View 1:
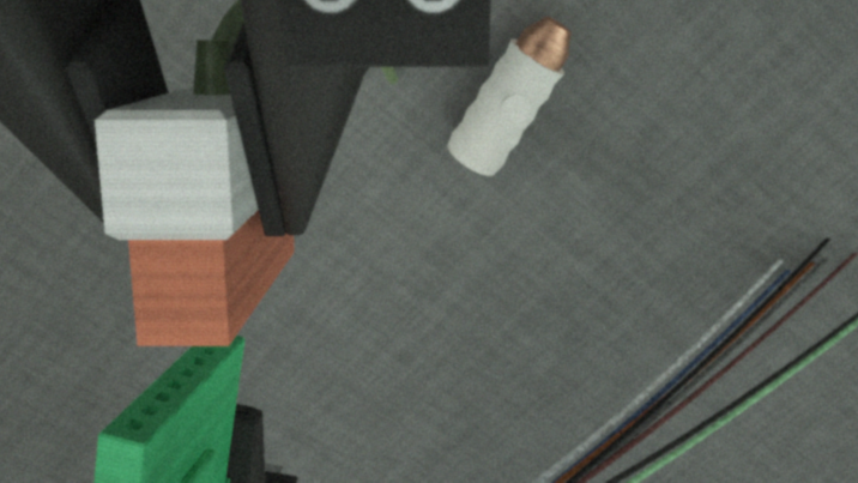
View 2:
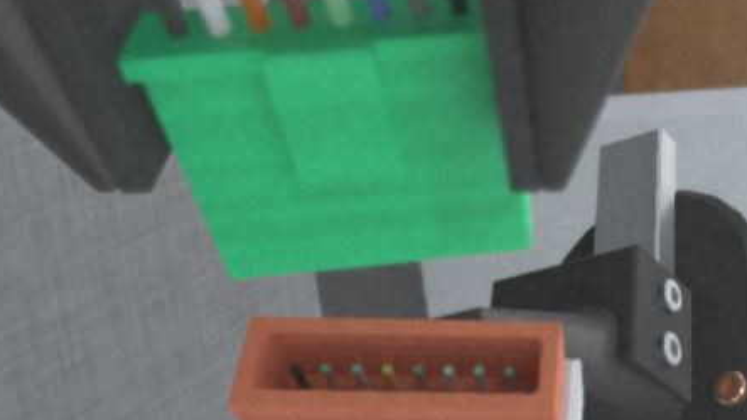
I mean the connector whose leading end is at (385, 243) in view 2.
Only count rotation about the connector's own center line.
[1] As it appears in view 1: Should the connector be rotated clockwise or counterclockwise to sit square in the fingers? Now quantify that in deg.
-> 8° counterclockwise
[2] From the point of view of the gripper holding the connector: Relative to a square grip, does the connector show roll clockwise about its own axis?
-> no
